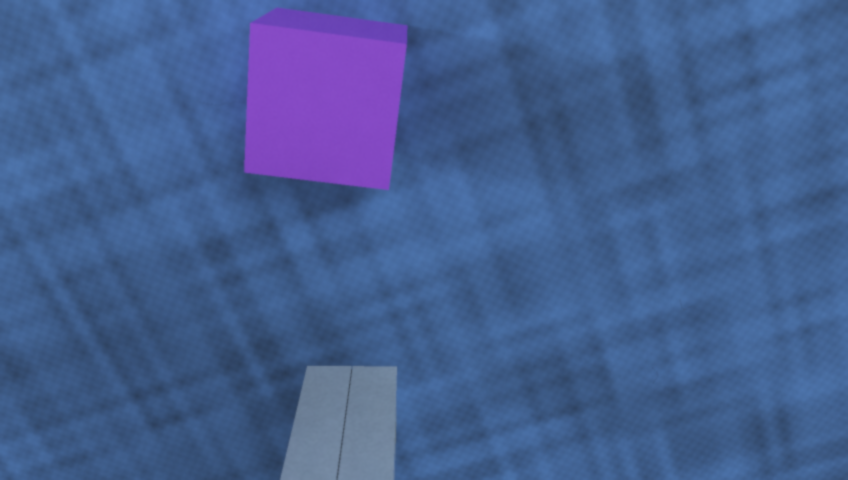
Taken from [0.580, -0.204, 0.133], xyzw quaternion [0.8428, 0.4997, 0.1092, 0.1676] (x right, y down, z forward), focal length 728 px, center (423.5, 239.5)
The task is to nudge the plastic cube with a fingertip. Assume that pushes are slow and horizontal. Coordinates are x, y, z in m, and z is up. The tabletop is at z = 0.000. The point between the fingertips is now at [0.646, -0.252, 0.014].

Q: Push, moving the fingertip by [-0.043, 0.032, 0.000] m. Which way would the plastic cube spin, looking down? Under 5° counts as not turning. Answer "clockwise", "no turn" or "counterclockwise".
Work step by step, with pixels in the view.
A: The push goes from [353, 385] to [389, 111].
In the view, it goes mostly up.
The center of mass is at [330, 94]. Projected to the push's height, it's at [328, 98].
The push's line passes right of the center of mass.
Pushing up, right of the center of mass, turns it counterclockwise.
Answer: counterclockwise

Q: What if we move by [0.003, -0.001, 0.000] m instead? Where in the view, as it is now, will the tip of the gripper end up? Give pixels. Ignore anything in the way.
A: [354, 397]

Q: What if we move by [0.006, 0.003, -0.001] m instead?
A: [382, 398]
